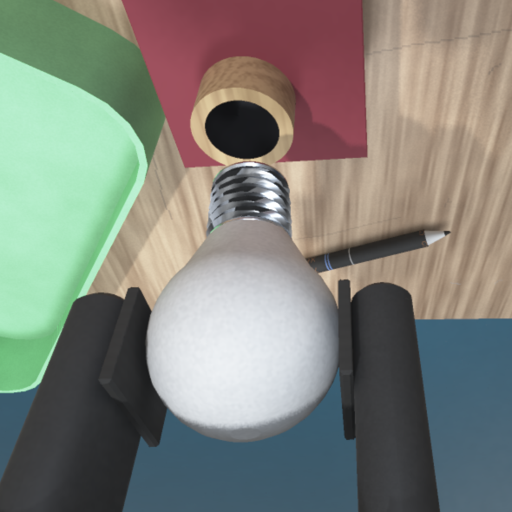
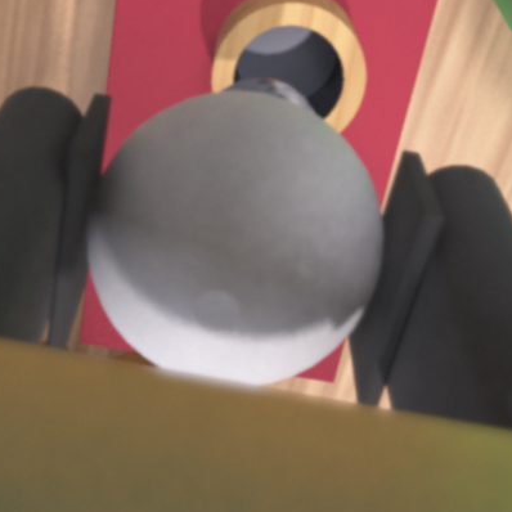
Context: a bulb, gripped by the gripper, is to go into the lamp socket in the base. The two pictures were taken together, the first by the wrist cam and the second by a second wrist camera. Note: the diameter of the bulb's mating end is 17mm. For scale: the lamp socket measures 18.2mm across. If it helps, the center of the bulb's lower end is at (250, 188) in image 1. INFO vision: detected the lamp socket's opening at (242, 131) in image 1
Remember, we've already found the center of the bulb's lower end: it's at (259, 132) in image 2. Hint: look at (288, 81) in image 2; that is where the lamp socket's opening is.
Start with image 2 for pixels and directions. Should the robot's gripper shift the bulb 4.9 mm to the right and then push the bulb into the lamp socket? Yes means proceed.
No. Tilt the bulb's tail end 4.6 degrees to the right, pivoting on its leading end. Then make that move, and push it straight in.
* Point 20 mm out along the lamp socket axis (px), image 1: (232, 187)
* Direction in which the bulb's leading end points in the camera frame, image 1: [-0.11, -0.73, 0.67]
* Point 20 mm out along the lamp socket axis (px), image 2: (292, 121)
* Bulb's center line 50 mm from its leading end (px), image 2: (220, 297)
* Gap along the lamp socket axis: 22.3 mm
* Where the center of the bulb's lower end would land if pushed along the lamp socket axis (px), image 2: (258, 86)
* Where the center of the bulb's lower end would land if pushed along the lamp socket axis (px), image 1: (259, 124)
